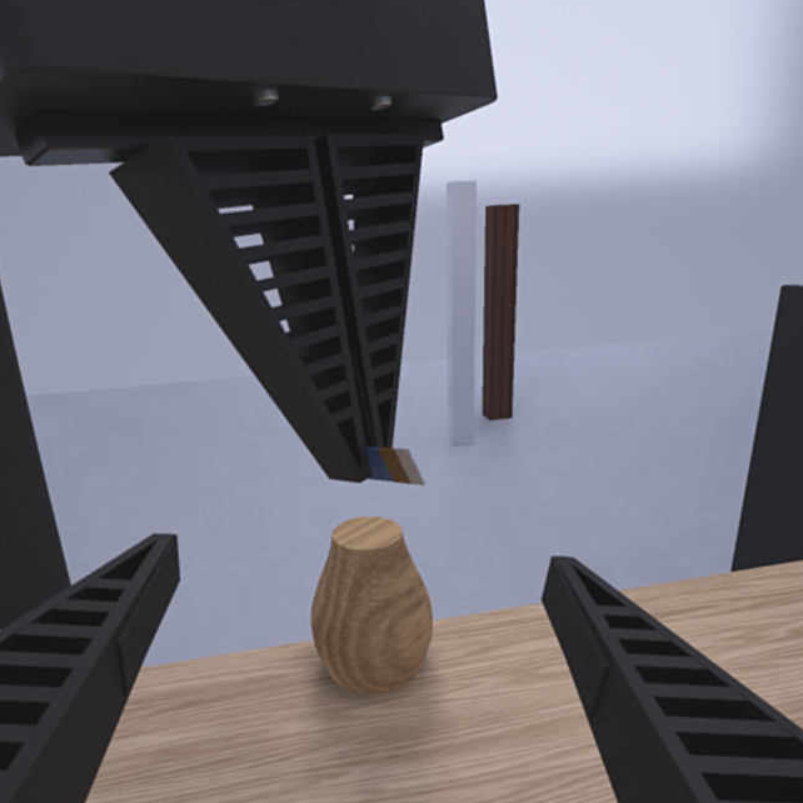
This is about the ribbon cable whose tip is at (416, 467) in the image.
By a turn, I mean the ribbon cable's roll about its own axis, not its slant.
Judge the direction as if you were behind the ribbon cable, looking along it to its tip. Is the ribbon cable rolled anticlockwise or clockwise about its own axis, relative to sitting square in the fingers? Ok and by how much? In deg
16.8° clockwise
